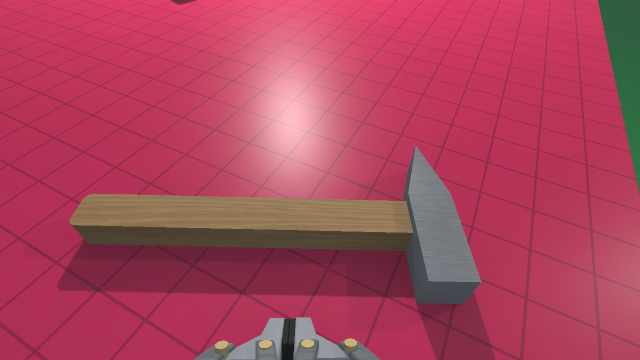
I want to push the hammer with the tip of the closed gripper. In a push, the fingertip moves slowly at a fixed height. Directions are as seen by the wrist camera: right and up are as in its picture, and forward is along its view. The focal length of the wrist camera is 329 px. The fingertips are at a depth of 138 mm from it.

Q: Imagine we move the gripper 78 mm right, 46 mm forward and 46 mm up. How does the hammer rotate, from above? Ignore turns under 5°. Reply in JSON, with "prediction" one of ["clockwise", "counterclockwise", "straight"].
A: {"prediction": "counterclockwise"}
